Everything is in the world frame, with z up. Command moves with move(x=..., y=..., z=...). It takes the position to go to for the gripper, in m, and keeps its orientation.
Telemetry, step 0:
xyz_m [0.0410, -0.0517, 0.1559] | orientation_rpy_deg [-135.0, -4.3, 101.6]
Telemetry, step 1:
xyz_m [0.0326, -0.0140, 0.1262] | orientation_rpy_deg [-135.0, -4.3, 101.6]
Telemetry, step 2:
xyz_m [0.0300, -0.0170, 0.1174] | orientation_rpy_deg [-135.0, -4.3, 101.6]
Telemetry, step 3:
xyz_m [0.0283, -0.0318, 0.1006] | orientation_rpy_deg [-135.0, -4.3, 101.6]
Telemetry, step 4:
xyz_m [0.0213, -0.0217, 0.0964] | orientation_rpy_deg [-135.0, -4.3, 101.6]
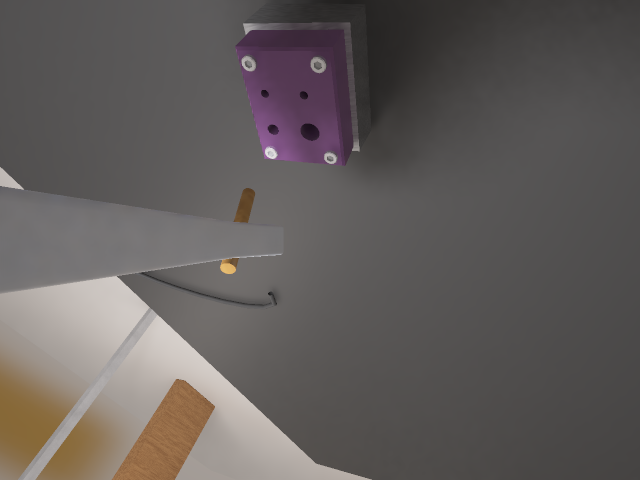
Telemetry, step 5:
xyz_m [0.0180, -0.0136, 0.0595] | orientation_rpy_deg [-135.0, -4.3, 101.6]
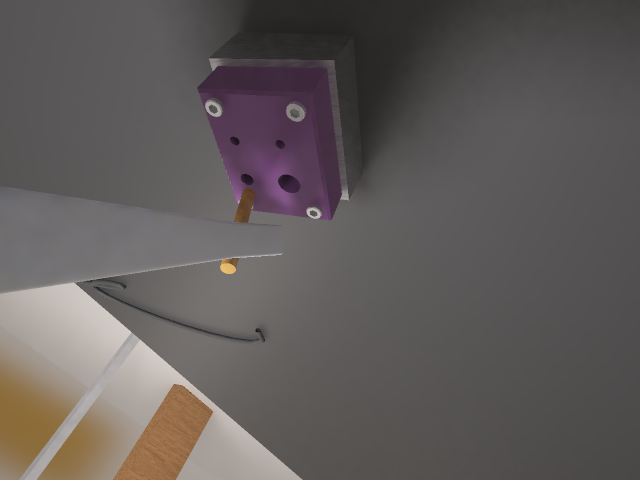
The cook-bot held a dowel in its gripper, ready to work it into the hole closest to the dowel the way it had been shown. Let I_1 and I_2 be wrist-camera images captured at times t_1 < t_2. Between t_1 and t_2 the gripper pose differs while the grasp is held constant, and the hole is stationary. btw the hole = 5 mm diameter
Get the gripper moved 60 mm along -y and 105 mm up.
move(x=0.0180, y=-0.0736, z=0.1645)
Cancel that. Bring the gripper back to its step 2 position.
move(x=0.0300, y=-0.0170, z=0.1174)
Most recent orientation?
[-135.0, -4.3, 101.6]
